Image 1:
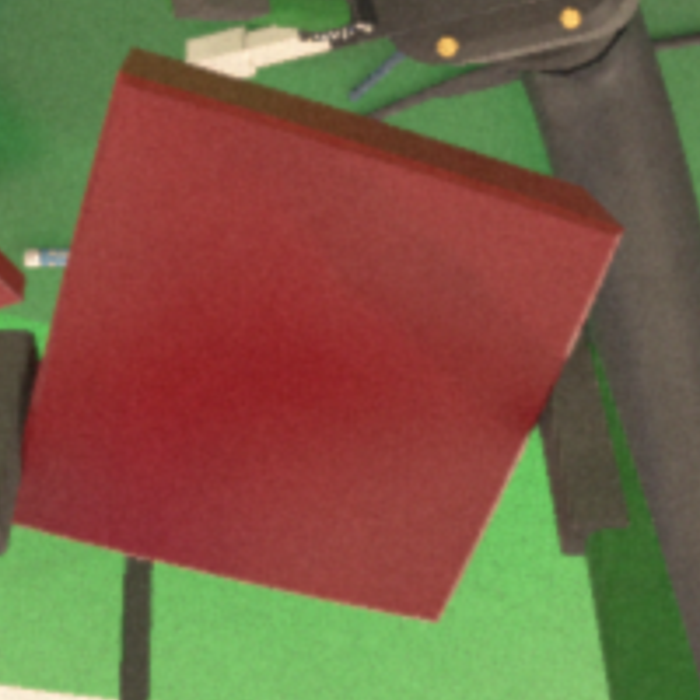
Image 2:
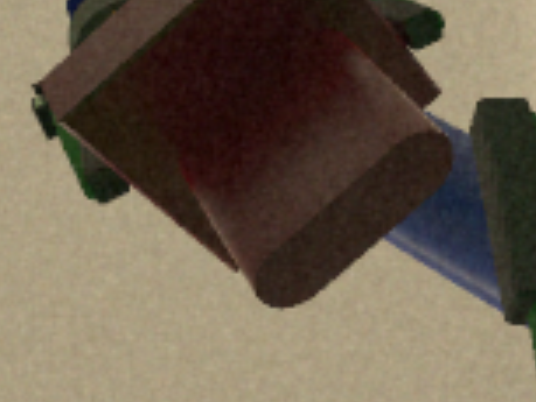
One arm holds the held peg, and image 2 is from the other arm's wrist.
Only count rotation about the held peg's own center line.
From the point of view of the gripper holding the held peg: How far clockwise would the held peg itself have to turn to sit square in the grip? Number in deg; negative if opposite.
-18
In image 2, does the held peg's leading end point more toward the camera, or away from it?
Toward
